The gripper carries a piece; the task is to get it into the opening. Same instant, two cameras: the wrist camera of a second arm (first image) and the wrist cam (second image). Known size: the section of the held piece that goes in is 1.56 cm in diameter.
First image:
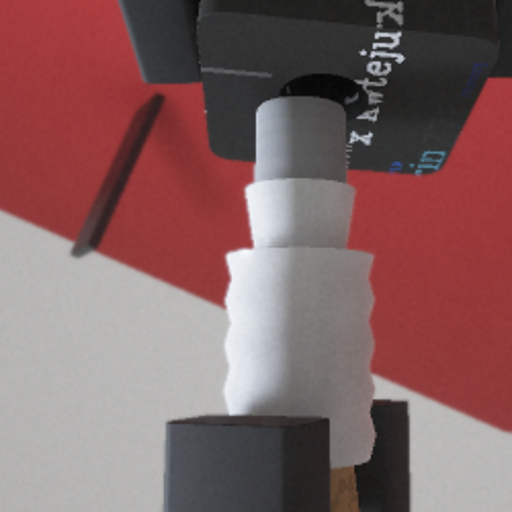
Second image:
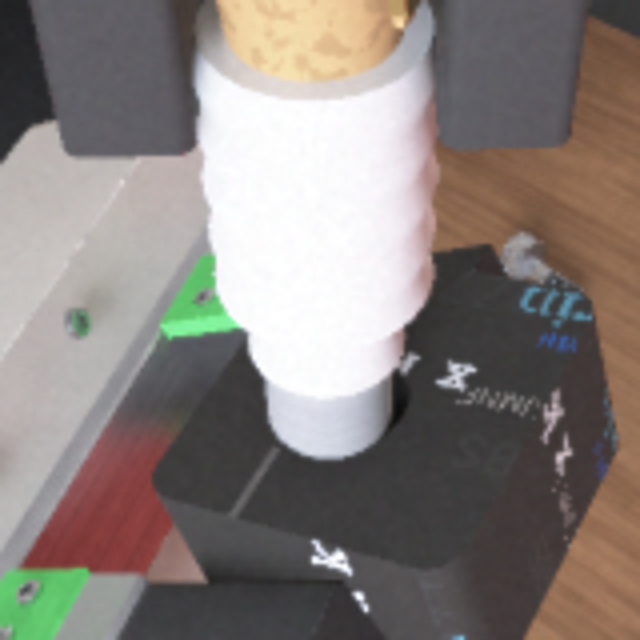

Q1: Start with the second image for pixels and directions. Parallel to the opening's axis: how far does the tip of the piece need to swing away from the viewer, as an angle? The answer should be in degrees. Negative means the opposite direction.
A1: -8
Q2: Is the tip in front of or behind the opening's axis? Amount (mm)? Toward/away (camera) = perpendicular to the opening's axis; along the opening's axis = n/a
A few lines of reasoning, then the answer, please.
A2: The second image: tip at (330, 412), opening at (350, 403)
The first image: tip at (301, 110), opening at (324, 100)
Let g be the gap along the axis, d the offset away from the second image's camera, and s the offset to the right in the second image
s ≈ -2.8 mm
In the second image it looks -0.1 mm out along the axis: 0.71 g + 0.71 d + 0.01 s = -0.1
In the first image it looks 1.9 mm out along the axis: 0.83 g - 0.36 d + 0.42 s = 1.9
Solving: g = 2.6 mm, d = -2.7 mm
=> In front, 2.7 mm
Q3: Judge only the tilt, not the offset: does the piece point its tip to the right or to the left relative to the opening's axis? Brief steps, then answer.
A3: Tip at (330, 412)
50 mm back along its center line: (317, 96)
If it were straight, that would be at (198, 88)
The difference has a component of 107.1 px to the right
At about 9.95 px/mm, that's 107.1 / 9.95 = 10.8 mm
Its back end leans asin(10.8 / 50) = 12° that way, so its tip points to the left
=> Left
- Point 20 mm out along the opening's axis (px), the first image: (319, 202)
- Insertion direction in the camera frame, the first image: [0.01, -0.92, 0.40]
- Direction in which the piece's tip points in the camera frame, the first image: [-0.01, -0.99, 0.16]
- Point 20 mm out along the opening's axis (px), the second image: (307, 293)
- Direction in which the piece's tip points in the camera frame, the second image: [-0.01, 0.61, 0.80]
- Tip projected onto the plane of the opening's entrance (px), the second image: (335, 425)
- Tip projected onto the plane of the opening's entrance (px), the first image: (302, 97)
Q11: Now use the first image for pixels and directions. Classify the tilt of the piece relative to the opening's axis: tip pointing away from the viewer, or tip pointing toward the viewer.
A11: Toward
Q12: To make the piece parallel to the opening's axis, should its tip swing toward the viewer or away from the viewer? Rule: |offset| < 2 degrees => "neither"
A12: Away
